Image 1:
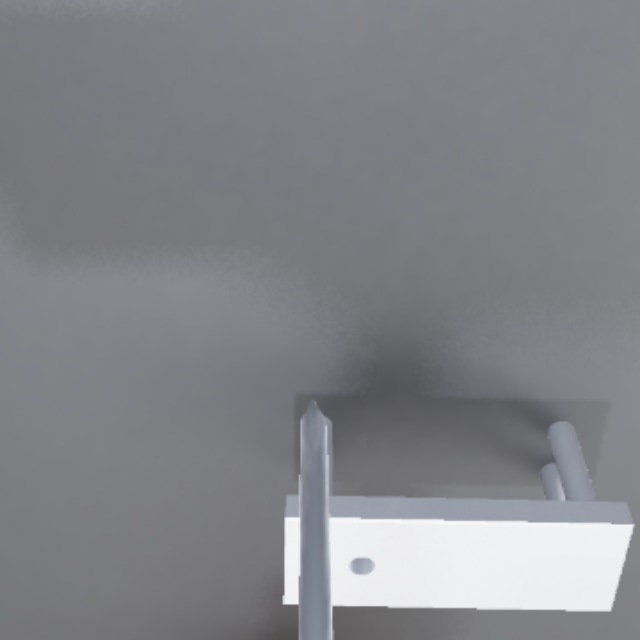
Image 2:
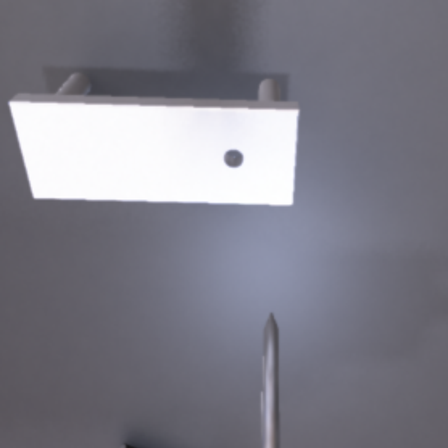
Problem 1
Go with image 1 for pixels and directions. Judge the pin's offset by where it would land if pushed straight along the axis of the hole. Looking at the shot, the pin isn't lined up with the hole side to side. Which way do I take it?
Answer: Right

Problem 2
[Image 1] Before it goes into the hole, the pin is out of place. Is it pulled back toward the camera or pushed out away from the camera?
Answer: Pulled back

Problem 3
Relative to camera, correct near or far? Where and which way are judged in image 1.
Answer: Far

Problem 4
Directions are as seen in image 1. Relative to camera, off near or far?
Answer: Near

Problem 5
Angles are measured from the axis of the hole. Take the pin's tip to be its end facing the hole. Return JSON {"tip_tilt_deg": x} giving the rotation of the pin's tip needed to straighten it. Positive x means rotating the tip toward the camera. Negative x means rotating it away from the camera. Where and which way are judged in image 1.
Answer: {"tip_tilt_deg": 6.8}
